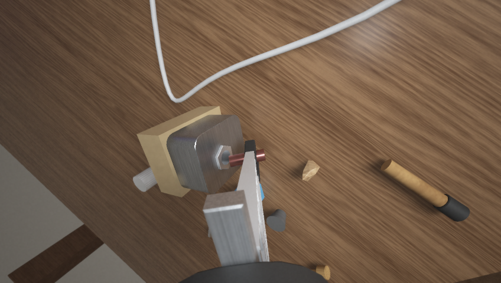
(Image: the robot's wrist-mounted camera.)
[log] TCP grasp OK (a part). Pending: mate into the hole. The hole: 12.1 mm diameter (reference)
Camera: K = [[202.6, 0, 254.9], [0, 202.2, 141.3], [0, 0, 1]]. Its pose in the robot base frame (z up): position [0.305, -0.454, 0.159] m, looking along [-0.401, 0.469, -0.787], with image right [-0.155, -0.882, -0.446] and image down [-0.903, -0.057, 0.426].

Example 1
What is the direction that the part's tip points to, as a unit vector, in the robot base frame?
[-0.04, 0.86, 0.50]
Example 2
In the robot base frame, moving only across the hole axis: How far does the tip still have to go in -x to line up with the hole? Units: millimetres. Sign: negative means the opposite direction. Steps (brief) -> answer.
Move down in the image ≈ -2.7 mm, along [-0.83, 0.00, 0.55]
Move away from the camera ≈ -0.8 mm, along [-0.55, 0.00, -0.83]
x: -2.7 × -0.83 + -0.8 × -0.55 = 2.7 mm
Answer: -2.7
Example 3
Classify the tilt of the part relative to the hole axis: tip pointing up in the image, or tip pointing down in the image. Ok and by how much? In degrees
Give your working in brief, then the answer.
Tip at (230,161)
20 mm back along its center line: (254,156)
If it were straight, that would be at (251,164)
The difference has a component of 7.9 px up in the image
At about 1.27 px/mm, that's 7.9 / 1.27 = 6.2 mm
Its tail end leans asin(6.2 / 20) = 18° that way, so its tip points down in the image
Answer: Down, 18°
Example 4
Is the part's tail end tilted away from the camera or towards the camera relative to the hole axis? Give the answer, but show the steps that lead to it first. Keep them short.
If it were straight, the part would be seen about 56° from end-on
It's seen about 81° from end-on
Its tail end leans 81 - 56 = 25° away from the camera, so its tip points towards the camera
Answer: Away
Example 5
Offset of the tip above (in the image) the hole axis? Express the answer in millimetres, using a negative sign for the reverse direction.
-2.7
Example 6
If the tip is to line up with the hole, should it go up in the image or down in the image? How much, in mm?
Up, 2.7 mm
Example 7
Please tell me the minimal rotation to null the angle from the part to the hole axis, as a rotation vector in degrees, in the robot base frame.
[-30, 0, -2]
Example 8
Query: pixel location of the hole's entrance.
(226,157)
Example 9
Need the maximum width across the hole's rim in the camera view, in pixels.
15 px
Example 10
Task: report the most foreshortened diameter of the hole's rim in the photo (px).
9 px
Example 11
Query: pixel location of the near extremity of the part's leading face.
(229,160)
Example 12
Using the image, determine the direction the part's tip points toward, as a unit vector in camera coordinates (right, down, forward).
[-0.98, 0.20, 0.02]
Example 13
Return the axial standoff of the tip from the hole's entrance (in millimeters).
4.0 mm
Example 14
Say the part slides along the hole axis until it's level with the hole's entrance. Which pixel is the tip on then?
(226,160)
